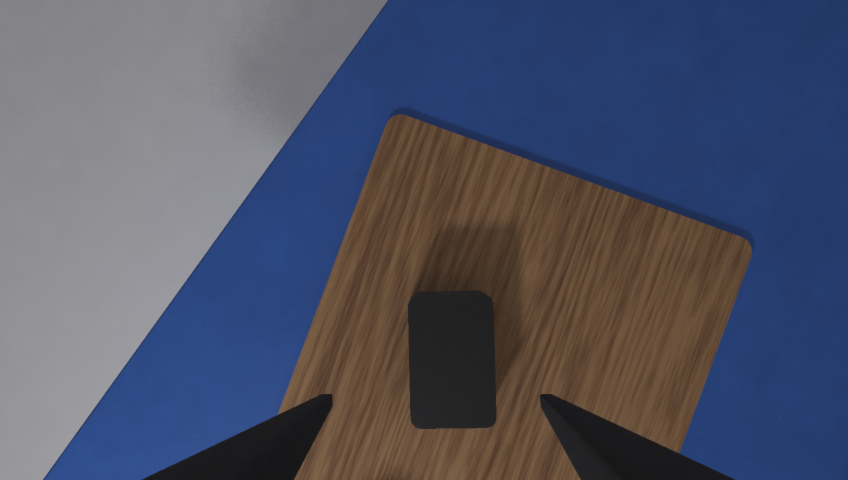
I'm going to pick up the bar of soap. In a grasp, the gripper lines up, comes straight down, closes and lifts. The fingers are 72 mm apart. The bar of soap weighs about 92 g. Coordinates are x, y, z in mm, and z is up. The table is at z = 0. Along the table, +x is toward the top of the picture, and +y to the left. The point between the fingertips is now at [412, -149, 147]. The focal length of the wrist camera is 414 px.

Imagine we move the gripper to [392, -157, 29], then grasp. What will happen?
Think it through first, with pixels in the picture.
Open fingertips: [390, 363] and [504, 363]
Their height above the table: 29 mm
Way in: clear.
Between the pads: nothing. They close 4 mm short of it.
Answer: The fingers miss it, and close on air.

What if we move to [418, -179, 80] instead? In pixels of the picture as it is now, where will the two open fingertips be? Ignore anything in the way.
[422, 340] and [565, 339]

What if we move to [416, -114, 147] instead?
[233, 388] and [437, 388]

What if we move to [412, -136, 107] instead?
[325, 367] and [487, 366]

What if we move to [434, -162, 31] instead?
[398, 297] and [513, 296]
